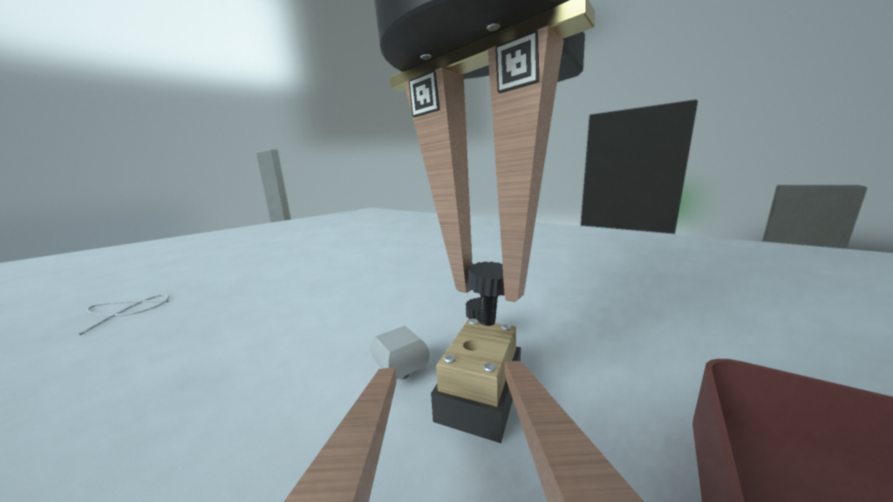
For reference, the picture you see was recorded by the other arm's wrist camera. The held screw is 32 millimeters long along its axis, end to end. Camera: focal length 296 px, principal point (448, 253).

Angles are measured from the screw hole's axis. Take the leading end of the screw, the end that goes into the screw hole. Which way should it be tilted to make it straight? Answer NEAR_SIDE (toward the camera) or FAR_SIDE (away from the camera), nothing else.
NEAR_SIDE
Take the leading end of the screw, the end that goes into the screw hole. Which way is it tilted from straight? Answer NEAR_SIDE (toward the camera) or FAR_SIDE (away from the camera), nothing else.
FAR_SIDE
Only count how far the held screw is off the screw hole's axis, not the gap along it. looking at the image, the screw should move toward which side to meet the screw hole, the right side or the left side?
the left side
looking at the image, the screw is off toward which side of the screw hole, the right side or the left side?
the right side
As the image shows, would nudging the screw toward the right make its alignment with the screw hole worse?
Yes
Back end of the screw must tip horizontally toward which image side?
Left
